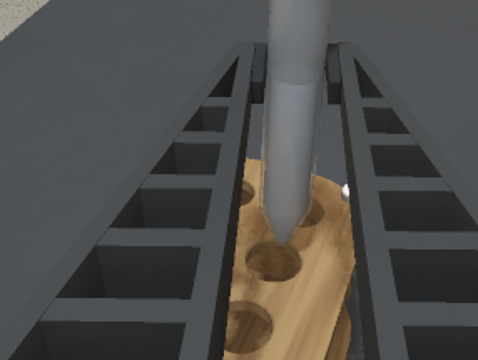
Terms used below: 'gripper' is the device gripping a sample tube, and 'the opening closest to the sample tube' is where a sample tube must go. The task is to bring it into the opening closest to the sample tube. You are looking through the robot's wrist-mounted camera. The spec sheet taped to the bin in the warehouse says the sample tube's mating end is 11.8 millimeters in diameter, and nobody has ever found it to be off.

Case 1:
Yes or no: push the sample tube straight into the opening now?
No. Move the sample tube 1.6 mm to the left and 5.5 mm toward the viewer. Then slide it straight in.
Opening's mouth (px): (273, 259)
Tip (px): (282, 241)
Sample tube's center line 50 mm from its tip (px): (298, 37)
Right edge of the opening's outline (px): (301, 261)
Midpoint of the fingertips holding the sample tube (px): (296, 54)
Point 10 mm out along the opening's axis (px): (276, 222)
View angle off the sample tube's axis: 49 deg
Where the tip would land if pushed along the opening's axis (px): (282, 242)
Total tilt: 0 deg
